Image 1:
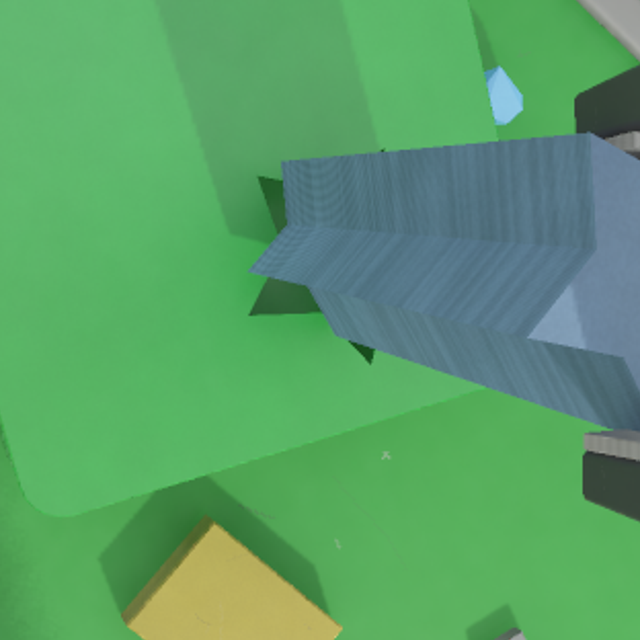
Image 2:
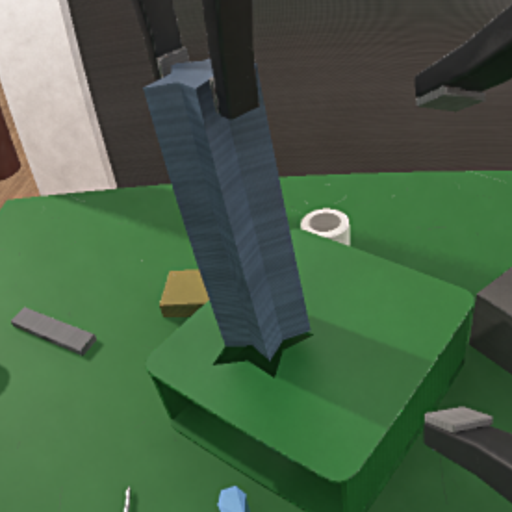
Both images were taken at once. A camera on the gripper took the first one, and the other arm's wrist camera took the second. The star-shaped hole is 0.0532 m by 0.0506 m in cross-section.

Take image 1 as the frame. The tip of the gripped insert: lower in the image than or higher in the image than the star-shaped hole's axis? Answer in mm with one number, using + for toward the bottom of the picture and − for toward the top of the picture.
-3.3

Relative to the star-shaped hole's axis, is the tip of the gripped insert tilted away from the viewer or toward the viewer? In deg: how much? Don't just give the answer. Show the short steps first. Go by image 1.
If it were straight, the gripped insert would be seen about 18° from end-on
It's seen about 19° from end-on
Its rear end leans 19 - 18 = 1° away from the viewer, so its tip points toward the viewer
=> 1 degree toward

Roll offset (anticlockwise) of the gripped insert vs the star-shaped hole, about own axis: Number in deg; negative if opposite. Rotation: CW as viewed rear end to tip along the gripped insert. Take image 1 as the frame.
-13

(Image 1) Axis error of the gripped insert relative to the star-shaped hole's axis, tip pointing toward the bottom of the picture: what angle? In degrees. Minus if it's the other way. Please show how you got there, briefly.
Tip at (335, 240)
50 mm back along its center line: (419, 250)
If it were straight, that would be at (415, 227)
The difference has a component of 23.2 px toward the bottom of the picture
At about 5.15 px/mm, that's 23.2 / 5.15 = 4.5 mm
Its rear end leans asin(4.5 / 50) = 5° that way, so its tip points toward the top of the picture
=> -5

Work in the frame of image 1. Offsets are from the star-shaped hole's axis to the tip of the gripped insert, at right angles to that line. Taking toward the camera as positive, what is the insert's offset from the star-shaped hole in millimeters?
3.6 mm

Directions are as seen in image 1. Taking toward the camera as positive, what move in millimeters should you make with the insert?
-3.6 mm

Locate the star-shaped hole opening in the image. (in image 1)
(344, 253)

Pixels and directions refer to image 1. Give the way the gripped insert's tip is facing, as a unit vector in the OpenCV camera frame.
[-0.39, -0.13, 0.91]

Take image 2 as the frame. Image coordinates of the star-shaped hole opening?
(259, 338)

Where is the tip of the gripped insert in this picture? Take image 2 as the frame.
(267, 328)

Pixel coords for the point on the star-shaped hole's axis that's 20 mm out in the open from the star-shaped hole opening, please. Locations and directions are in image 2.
(253, 309)

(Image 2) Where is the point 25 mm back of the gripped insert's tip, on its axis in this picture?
(256, 290)

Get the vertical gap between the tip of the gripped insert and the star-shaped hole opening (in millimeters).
5.8

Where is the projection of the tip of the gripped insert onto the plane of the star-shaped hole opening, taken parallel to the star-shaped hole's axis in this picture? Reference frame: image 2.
(268, 336)

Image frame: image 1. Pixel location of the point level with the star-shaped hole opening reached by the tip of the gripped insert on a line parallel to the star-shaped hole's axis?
(327, 242)
